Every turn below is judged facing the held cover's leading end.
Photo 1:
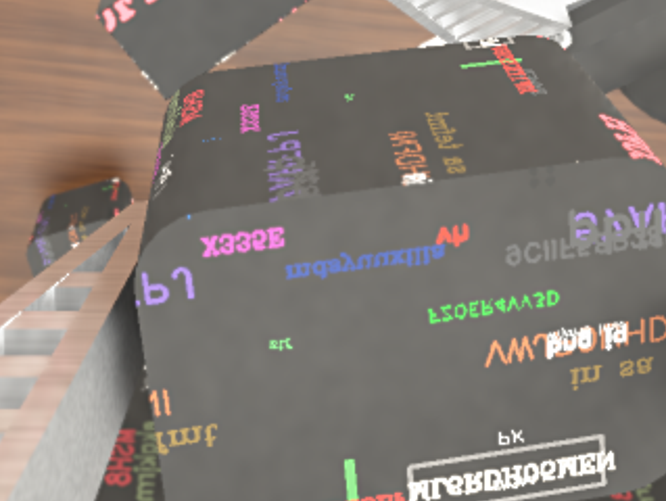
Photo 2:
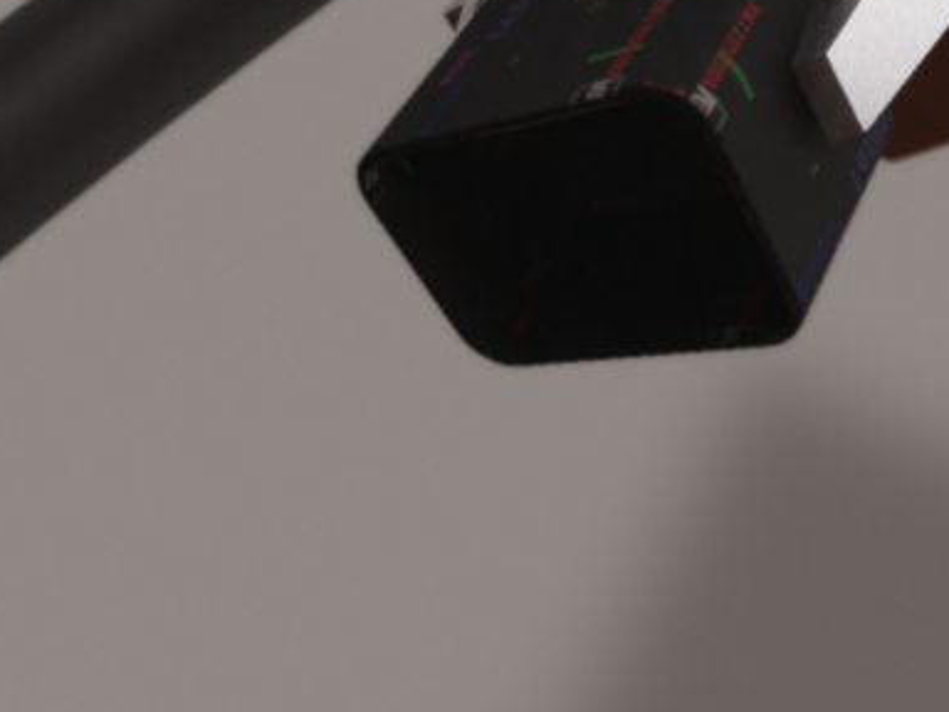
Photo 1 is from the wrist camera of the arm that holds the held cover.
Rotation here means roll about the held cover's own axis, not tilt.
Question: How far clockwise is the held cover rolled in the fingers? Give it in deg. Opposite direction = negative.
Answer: 4
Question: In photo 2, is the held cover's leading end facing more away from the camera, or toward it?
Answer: toward
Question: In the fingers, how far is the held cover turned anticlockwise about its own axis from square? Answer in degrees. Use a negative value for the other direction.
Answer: -4
